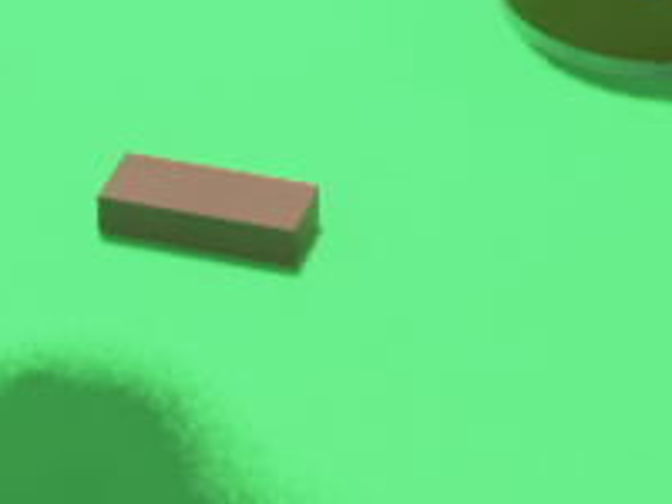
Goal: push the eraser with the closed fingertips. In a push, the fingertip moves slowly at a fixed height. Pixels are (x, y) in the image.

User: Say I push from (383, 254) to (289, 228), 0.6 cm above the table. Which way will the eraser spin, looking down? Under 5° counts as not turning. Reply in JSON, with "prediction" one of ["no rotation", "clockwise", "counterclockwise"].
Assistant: {"prediction": "no rotation"}
